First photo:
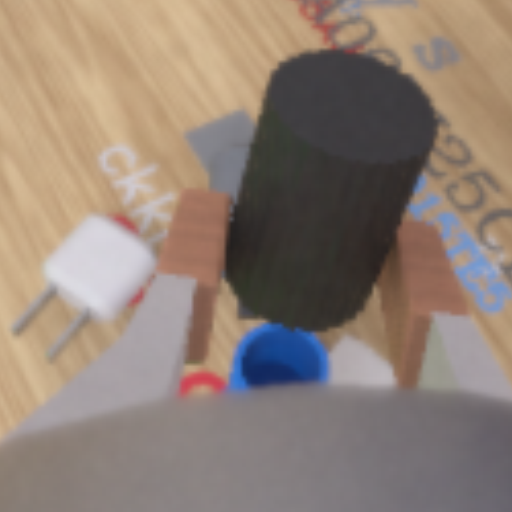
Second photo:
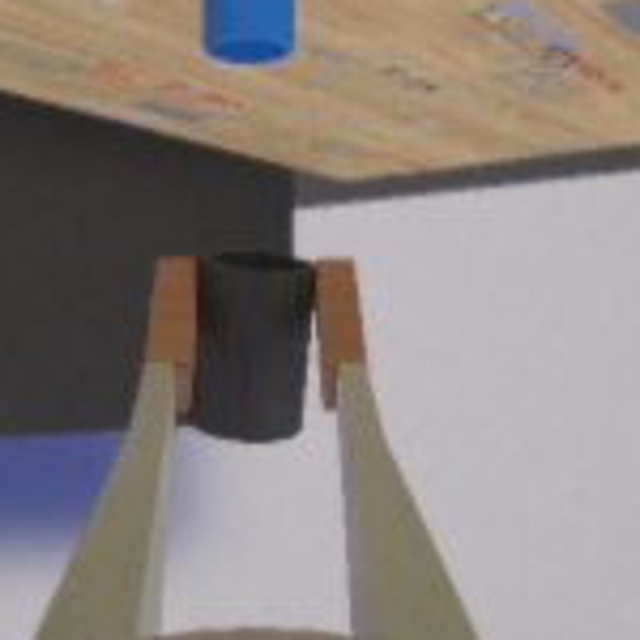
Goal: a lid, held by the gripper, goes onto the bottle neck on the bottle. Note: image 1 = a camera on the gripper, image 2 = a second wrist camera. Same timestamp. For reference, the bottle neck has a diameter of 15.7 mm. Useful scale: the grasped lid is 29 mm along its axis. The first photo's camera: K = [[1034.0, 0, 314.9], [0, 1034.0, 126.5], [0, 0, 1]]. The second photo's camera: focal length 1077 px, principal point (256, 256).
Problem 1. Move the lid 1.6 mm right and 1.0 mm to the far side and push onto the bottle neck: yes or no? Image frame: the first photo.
No. Tilt the lid's rear end 2° left and 18° to the near side, pivoting on its leading end. Then make that move, and push it straight on.
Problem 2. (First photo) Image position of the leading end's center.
(297, 270)
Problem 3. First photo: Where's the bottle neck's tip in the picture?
(281, 366)
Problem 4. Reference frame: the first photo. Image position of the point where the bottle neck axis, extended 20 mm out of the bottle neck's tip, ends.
(296, 317)
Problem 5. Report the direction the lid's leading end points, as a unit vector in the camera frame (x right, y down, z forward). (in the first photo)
[-0.24, 0.75, 0.62]
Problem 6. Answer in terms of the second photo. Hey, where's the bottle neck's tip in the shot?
(248, 51)
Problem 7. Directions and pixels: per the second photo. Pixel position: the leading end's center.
(258, 261)
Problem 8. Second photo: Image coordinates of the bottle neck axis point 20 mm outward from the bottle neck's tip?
(248, 165)
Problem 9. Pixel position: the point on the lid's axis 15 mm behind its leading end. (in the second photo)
(251, 347)
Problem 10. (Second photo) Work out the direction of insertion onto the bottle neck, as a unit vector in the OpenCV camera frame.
[0.00, -0.99, 0.11]
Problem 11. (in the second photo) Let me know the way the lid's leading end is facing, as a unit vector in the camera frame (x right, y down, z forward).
[0.08, -0.98, -0.18]
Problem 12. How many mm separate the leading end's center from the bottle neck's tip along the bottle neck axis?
36.6 mm
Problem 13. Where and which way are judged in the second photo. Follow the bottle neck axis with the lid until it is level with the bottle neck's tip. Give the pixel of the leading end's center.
(258, 50)
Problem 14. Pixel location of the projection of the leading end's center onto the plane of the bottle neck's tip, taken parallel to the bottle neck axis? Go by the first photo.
(270, 369)
